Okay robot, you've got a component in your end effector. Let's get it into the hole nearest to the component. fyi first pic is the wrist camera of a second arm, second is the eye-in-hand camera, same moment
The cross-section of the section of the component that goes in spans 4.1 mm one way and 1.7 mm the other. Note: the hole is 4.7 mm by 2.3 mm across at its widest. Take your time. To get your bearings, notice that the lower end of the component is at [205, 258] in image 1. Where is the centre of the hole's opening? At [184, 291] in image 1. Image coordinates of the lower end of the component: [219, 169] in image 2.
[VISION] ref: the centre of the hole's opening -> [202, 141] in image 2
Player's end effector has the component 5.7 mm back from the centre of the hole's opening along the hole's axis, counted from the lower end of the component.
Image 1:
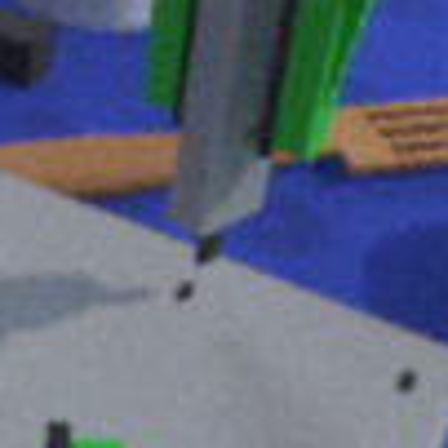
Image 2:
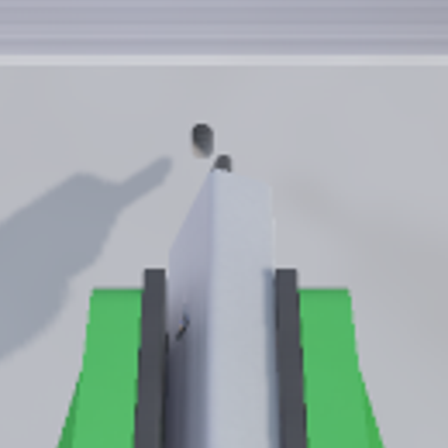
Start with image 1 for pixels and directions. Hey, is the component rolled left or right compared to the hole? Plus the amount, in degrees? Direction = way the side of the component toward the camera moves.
left, 21°

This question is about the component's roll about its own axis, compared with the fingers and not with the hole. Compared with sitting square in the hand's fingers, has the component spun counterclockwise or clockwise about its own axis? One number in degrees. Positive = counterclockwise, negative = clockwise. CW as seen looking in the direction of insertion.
-21

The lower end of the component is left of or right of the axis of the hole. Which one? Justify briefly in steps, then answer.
Tip at [205, 258], hole at [184, 291]
Gap along the axis ≈ 5.7 mm
Pushed straight in, it lands at [199, 291]
Its miss has a component of 15.0 px right
Scale that way ≈ 7.41 px/mm
Offset = 15.0 / 7.41 = 2.0 mm
So: right
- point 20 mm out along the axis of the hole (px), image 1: [206, 169]
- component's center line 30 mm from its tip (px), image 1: [240, 64]
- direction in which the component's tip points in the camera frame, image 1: [-0.02, 0.78, 0.63]
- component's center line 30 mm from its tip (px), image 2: [219, 401]
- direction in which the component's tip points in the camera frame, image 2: [0.00, -0.61, 0.79]
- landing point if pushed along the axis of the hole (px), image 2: [219, 133]

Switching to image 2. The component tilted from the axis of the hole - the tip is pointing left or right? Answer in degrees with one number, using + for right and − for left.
0
